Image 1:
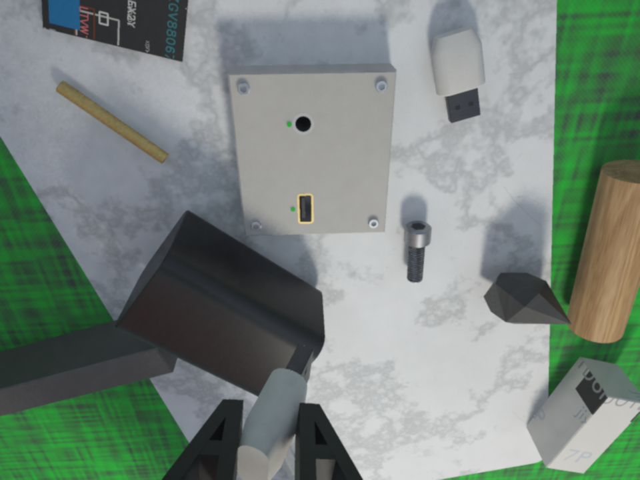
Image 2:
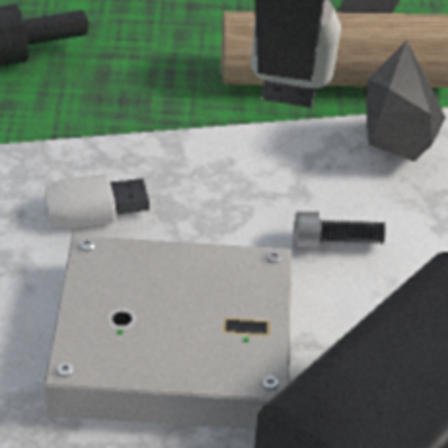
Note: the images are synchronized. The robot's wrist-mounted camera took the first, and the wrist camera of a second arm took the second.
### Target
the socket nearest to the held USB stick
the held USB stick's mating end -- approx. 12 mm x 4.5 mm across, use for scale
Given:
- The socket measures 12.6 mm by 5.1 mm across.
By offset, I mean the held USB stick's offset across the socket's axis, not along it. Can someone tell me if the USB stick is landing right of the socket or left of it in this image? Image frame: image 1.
It's landing left of it.

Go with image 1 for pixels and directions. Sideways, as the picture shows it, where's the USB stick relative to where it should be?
Too far left

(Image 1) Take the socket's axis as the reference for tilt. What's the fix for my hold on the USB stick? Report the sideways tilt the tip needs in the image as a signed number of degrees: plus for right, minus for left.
-20.3°

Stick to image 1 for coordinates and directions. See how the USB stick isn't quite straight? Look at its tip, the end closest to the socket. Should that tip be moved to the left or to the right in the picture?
Left

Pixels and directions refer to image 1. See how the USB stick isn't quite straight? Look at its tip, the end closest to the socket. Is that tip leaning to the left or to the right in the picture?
Right

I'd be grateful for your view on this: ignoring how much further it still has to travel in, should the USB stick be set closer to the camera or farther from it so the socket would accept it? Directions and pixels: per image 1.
closer

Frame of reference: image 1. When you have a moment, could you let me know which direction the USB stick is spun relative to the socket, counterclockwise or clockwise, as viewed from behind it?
Clockwise

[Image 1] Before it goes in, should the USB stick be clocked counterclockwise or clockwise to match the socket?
counterclockwise

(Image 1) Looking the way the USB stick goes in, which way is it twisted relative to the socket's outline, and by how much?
Clockwise, 7.1°
